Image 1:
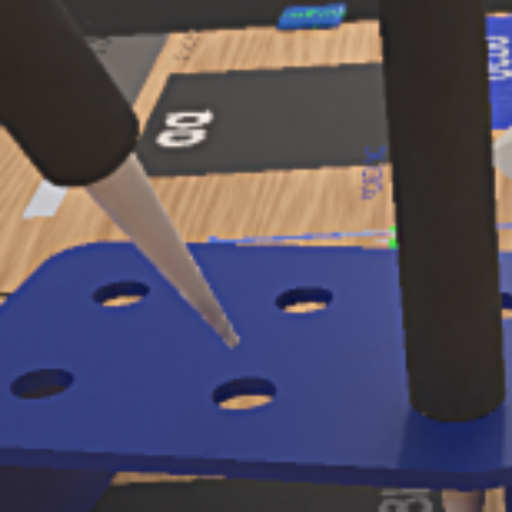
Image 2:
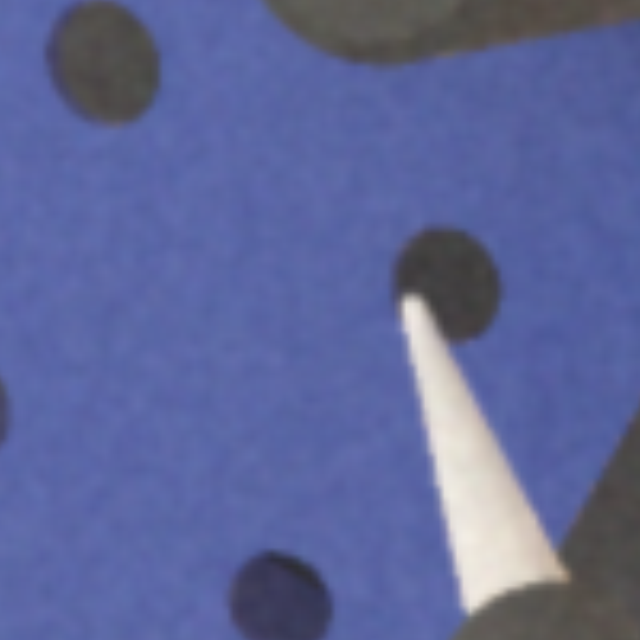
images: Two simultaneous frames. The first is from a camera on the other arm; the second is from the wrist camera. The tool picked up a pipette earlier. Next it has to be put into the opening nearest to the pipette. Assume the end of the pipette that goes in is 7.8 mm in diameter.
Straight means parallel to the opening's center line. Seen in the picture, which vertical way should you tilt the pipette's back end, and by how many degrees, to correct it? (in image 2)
Up, 23°
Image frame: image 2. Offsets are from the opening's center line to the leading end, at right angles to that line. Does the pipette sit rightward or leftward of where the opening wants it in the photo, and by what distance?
Leftward, 0.8 mm
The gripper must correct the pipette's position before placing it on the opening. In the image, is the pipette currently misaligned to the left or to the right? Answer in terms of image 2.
To the left
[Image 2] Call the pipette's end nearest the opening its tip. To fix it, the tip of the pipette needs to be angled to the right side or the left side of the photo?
It needs to be angled to the right side.
